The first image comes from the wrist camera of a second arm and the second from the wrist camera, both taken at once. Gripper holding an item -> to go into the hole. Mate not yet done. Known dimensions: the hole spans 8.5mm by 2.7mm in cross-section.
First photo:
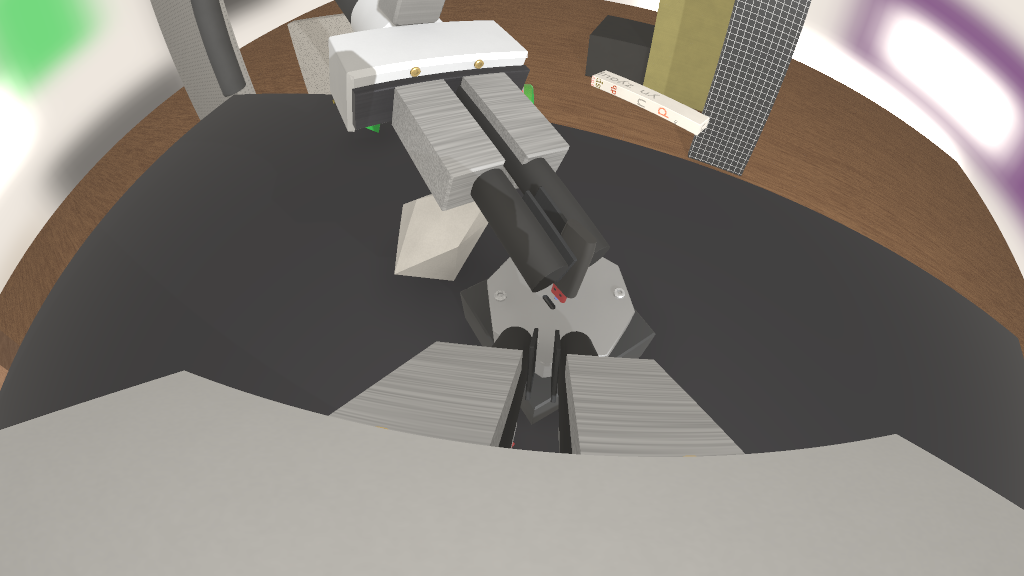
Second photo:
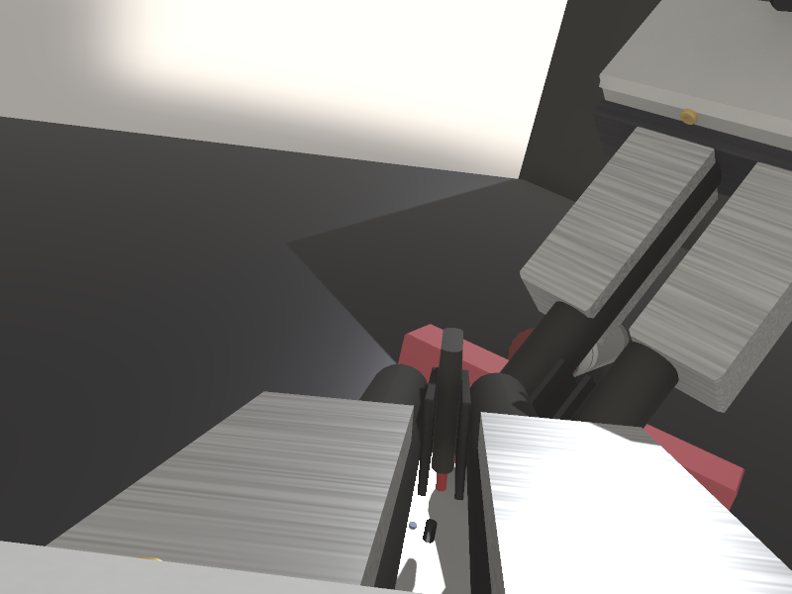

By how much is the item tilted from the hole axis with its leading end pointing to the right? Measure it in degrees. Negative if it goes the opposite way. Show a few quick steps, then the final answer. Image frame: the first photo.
Leading end at [558, 296]
30 mm back along its center line: [576, 244]
If it were straight, that would be at [566, 249]
The difference has a component of 9.9 px to the right
At about 2.81 px/mm, that's 9.9 / 2.81 = 3.5 mm
Its top leans asin(3.5 / 30) = 7° that way, so its leading end points to the left
So: -7

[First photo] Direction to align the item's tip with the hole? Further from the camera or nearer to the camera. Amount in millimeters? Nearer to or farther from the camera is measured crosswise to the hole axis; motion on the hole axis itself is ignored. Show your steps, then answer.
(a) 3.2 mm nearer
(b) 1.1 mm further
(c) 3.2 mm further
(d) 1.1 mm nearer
The first photo: leading end at [558, 296], hole at [549, 302]
The second photo: leading end at [441, 481], hole at [430, 530]
Let g be the gap along the axis, d the offset away from the first photo's camera, and s the offset to the right in the first photo
s ≈ 3.4 mm
In the first photo it looks 3.0 mm out along the axis: 0.54 g + 0.84 d - 0.02 s = 3.0
In the second photo it looks 11.3 mm out along the axis: 0.78 g - 0.49 d + 0.4 s = 11.3
Solving: g = 10.7 mm, d = -3.2 mm
So: c

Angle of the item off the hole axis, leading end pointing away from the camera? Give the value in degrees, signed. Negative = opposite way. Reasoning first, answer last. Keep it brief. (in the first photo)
If it were straight, the item would be seen about 34° from end-on
It's seen about 41° from end-on
Its top leans 41 - 34 = 7° further from the camera, so its leading end points nearer to the camera
So: -7

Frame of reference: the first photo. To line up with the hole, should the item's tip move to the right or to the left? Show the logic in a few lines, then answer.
Leading end at [558, 296], hole at [549, 302]
Gap along the axis ≈ 10.7 mm
Pushed straight in, it lands at [555, 309]
Its miss has a component of 7.7 px to the right
Scale that way ≈ 2.26 px/mm
Offset = 7.7 / 2.26 = 3.4 mm
So: Left
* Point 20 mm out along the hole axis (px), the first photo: [553, 275]
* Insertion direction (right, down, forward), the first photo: [0.00, 0.57, 0.82]
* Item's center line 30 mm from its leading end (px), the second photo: [450, 366]
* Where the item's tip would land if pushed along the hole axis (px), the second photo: [431, 517]

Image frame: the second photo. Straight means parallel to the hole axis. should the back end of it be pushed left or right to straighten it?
right

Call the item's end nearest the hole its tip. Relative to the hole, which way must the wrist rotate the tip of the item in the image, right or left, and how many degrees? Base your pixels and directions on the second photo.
Left, 9 degrees
